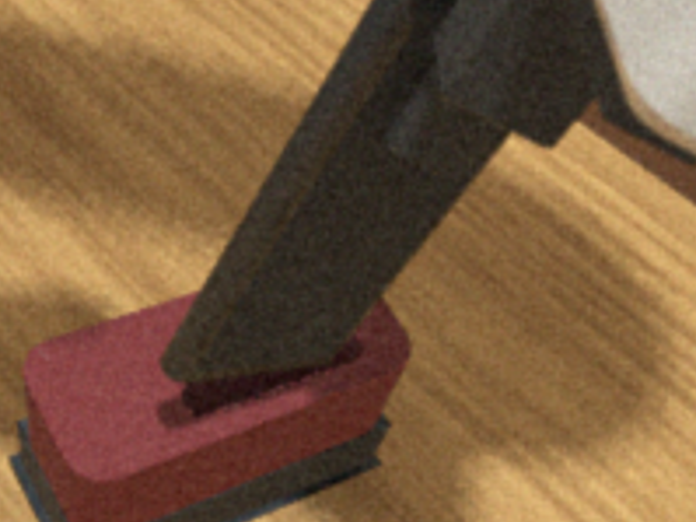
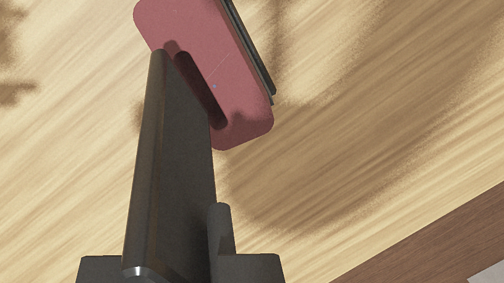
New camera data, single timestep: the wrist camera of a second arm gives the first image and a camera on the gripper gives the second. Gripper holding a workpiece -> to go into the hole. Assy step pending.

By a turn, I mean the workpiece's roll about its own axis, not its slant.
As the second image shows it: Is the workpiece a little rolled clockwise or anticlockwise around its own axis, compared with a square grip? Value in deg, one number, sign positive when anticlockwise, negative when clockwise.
29.7
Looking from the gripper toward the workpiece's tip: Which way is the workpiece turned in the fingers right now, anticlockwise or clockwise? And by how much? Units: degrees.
anticlockwise, 29.7°
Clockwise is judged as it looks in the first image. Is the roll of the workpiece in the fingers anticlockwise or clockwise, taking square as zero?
anticlockwise
